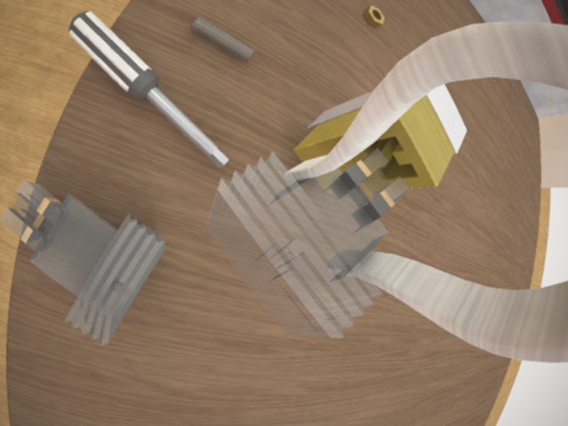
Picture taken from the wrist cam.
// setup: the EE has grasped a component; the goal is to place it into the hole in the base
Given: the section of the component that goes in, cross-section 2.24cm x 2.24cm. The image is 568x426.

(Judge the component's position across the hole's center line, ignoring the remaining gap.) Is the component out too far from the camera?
Yes

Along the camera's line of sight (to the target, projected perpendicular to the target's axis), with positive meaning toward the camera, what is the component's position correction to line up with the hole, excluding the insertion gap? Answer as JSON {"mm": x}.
{"mm": 2.3}

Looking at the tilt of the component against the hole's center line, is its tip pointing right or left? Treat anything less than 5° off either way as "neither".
right

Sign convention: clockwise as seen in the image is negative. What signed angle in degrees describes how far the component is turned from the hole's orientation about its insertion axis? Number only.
22.3

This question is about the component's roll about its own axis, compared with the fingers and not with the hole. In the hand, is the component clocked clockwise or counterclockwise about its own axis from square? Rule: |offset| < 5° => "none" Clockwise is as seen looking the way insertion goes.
counterclockwise

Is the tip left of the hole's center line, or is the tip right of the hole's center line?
right

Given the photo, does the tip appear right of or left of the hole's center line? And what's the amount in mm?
right, 1.8 mm

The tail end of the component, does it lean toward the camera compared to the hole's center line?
yes

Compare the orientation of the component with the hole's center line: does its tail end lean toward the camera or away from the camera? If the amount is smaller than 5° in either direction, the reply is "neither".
toward
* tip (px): (379, 179)
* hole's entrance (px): (388, 160)
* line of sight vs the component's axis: 41.8°
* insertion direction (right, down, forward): [0.62, -0.71, 0.33]
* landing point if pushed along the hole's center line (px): (389, 164)
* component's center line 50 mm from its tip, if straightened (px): (317, 264)
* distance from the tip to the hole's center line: 2.9 mm
